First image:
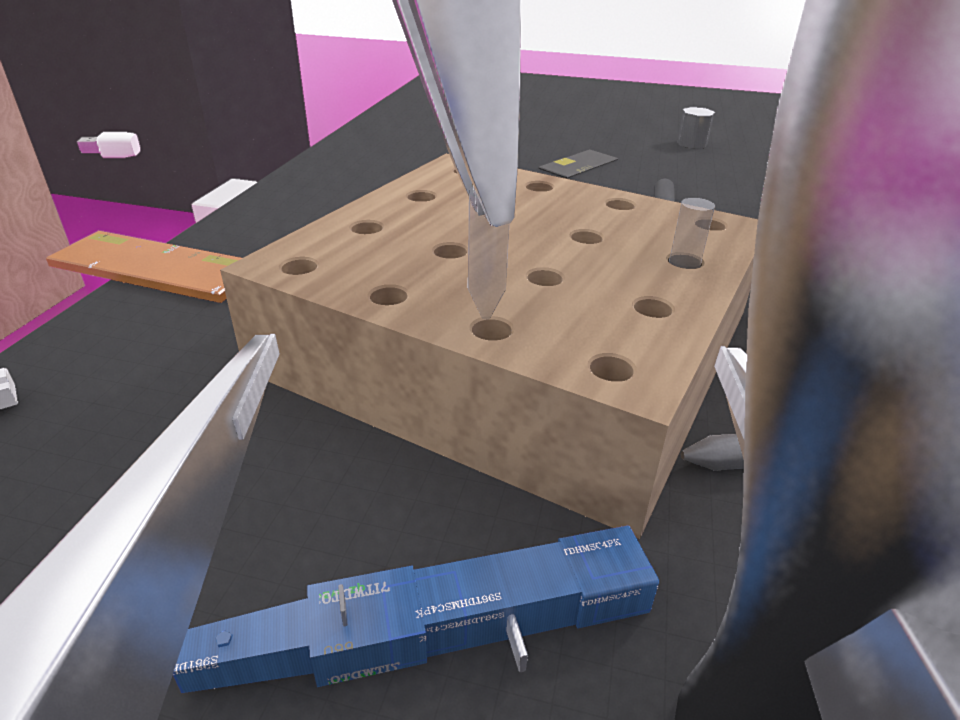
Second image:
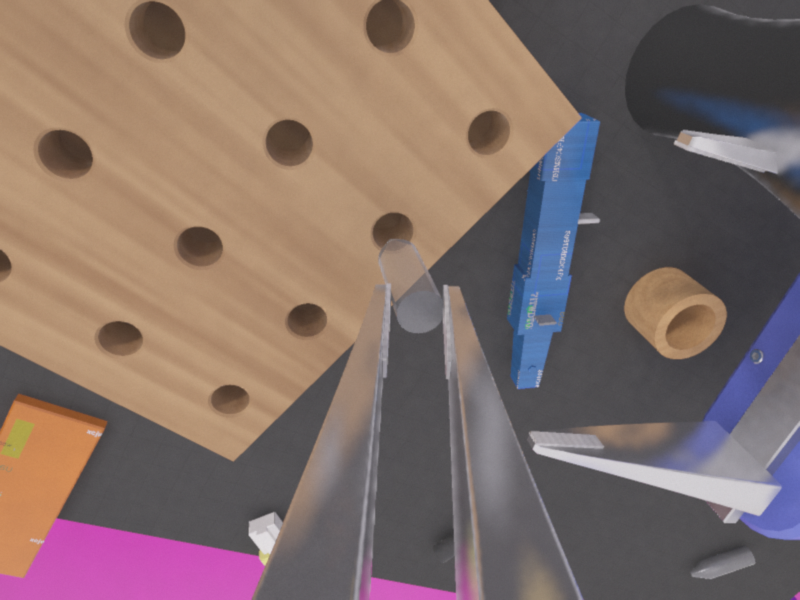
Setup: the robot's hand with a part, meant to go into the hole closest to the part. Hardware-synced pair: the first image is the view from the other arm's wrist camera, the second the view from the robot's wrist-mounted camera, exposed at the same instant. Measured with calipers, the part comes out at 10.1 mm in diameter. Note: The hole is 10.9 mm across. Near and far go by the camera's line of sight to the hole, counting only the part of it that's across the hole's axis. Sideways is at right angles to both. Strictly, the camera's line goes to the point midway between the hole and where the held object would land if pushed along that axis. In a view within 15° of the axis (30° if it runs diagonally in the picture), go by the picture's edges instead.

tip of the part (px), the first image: (485, 317)
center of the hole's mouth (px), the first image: (491, 327)
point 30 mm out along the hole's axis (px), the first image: (495, 225)
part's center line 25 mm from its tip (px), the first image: (488, 231)
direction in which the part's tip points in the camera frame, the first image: [-0.02, 0.81, 0.58]
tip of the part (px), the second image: (392, 243)
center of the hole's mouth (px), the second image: (393, 232)
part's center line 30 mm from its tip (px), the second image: (415, 300)
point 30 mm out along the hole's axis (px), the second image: (417, 286)
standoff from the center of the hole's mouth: 3.1 mm
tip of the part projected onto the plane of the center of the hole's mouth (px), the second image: (390, 238)
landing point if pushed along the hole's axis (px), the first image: (485, 326)
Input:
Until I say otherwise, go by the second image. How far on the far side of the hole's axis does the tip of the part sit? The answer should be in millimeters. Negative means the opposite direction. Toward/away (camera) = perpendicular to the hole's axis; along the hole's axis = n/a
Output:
+1.1
